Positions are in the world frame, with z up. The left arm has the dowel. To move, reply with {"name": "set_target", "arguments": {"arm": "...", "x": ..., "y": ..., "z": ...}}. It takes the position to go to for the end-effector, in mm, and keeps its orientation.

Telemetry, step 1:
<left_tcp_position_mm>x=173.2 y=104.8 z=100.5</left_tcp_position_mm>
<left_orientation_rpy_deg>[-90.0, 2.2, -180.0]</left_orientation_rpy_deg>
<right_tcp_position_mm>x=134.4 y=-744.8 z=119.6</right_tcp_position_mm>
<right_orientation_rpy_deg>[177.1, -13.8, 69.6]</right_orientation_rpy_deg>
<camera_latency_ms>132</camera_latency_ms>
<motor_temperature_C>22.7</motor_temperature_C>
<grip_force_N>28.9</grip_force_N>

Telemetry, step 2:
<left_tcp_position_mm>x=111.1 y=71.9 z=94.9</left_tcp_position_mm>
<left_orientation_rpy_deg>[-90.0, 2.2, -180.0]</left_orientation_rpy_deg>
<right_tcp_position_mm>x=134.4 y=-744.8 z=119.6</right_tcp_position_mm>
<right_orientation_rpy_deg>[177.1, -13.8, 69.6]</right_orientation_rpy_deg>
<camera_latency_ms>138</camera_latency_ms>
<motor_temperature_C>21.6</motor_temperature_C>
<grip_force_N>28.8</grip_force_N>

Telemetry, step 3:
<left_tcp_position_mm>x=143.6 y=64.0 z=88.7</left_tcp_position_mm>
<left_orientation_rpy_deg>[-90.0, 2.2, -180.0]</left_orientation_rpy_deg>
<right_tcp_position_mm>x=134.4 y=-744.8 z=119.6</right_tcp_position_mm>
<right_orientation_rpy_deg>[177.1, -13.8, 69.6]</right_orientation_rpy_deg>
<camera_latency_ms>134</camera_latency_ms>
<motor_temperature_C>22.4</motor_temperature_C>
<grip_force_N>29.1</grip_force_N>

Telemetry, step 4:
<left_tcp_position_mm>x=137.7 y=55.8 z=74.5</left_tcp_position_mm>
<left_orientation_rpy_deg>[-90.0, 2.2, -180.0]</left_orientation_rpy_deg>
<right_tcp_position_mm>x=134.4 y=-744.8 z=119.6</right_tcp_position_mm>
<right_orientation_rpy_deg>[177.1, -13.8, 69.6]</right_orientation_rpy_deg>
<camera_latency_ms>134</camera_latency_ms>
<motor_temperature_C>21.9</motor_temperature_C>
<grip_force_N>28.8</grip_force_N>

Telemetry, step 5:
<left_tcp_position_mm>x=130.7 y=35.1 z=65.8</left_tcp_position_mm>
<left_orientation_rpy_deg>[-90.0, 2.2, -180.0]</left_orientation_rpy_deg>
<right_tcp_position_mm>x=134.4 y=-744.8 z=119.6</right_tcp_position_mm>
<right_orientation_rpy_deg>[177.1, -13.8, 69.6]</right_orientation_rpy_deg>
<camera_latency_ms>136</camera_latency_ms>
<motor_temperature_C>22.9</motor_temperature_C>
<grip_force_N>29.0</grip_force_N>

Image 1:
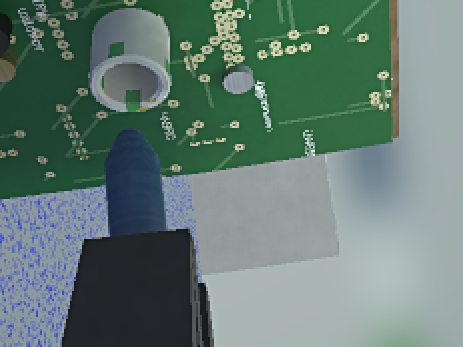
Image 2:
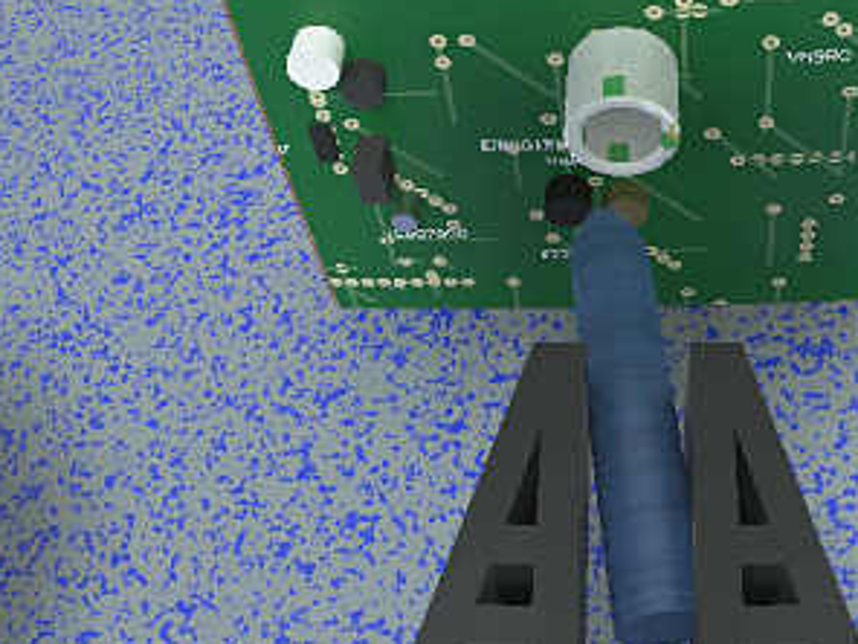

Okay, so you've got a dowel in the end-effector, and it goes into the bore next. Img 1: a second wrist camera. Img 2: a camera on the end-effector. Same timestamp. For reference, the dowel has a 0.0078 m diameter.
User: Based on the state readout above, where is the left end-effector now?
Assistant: x=130.7 y=35.1 z=65.8
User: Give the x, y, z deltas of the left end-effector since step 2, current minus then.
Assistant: x=19.6 y=-36.8 z=-29.1
